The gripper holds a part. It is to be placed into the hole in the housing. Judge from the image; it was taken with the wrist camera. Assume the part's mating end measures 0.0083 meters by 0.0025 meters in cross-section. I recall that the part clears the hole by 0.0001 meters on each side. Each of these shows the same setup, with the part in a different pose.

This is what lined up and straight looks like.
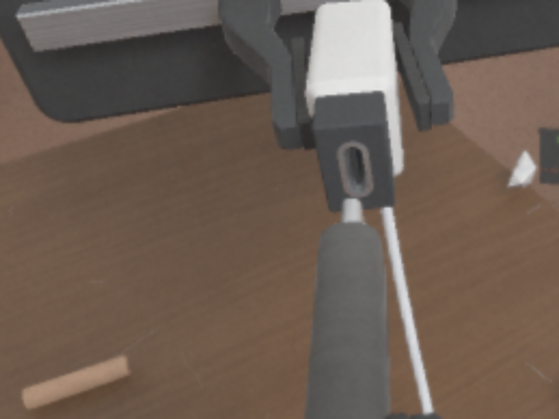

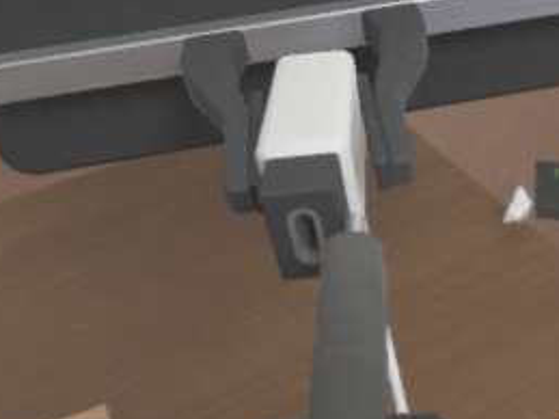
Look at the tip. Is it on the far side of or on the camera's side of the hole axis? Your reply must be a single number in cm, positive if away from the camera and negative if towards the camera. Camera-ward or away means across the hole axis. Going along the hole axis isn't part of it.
-0.13

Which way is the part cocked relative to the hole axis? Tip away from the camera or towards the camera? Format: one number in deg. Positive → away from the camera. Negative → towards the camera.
2.5

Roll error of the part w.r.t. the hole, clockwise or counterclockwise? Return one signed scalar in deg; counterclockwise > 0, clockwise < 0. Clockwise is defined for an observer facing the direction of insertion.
-3.9

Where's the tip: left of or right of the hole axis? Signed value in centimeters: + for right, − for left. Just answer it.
0.65
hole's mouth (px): (307, 237)
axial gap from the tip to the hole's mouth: 0.03 cm

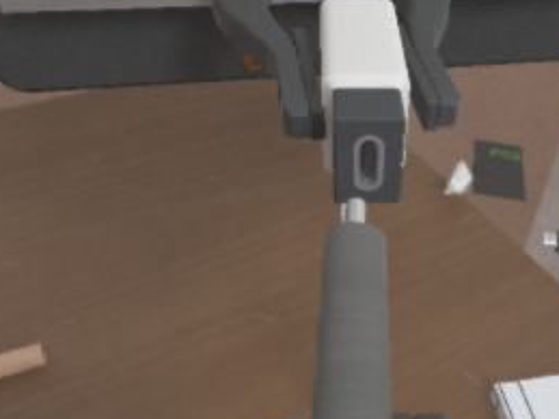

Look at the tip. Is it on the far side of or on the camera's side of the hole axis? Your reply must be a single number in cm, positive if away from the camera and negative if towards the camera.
-0.04

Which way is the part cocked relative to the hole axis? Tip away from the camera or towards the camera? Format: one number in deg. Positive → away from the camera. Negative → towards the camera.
0.2

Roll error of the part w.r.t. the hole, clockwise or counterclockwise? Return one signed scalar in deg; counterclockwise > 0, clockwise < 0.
-1.5

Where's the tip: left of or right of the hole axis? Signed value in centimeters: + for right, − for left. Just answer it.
-0.26
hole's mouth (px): (368, 163)
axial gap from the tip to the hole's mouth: 1.24 cm

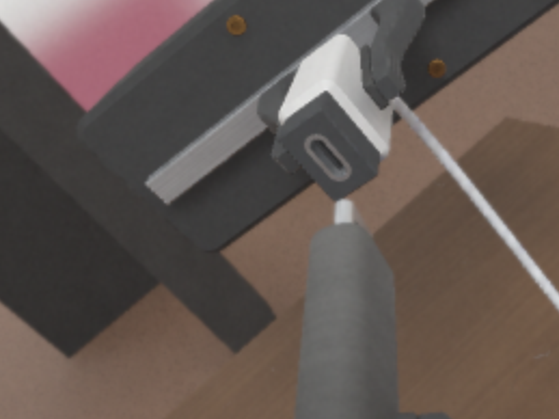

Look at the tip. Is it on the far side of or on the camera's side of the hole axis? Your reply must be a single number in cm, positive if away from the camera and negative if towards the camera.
-0.72

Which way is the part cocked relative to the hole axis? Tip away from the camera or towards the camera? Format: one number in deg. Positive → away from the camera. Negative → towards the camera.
-8.6

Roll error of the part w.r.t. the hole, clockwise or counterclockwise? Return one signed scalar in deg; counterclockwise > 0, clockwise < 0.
-14.6

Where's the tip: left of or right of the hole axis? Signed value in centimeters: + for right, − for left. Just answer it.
0.57
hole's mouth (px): (328, 158)
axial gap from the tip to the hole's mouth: 2.87 cm

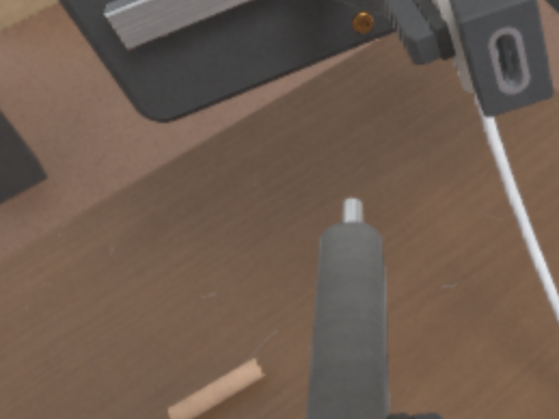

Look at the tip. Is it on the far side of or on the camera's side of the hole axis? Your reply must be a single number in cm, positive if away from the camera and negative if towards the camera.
1.07

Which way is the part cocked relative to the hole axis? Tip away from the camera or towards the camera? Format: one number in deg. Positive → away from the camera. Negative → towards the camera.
1.1

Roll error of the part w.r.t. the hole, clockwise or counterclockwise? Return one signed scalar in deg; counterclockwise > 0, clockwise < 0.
-14.4

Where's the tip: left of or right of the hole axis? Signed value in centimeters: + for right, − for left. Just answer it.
-2.51
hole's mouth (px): (509, 61)
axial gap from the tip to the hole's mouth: 1.10 cm

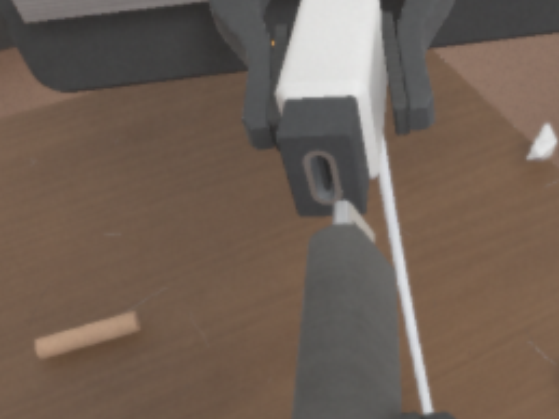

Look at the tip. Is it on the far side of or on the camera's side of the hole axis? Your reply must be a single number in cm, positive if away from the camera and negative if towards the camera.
0.01

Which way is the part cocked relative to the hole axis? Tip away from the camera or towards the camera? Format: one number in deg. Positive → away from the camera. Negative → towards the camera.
4.9

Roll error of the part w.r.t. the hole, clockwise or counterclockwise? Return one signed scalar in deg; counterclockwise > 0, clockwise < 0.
22.8

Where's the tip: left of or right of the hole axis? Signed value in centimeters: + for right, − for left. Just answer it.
0.49
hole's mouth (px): (323, 178)
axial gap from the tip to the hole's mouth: 0.70 cm

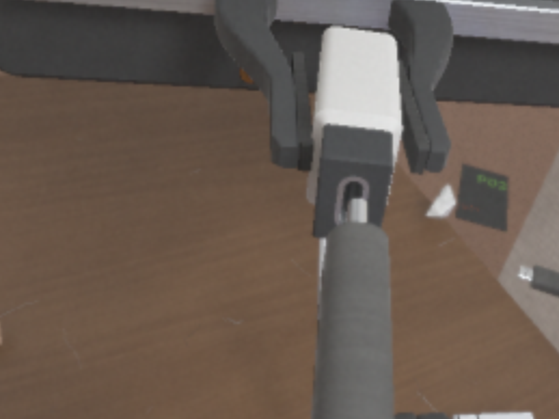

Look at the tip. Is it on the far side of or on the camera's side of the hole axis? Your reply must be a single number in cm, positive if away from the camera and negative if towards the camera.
-0.42

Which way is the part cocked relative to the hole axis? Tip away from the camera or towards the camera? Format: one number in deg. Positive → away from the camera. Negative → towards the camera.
0.0

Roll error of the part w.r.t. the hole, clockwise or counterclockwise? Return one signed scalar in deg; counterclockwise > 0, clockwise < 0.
-0.5

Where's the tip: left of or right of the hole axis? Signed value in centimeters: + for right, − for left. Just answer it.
0.05
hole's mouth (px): (351, 203)
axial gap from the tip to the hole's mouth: 0.83 cm
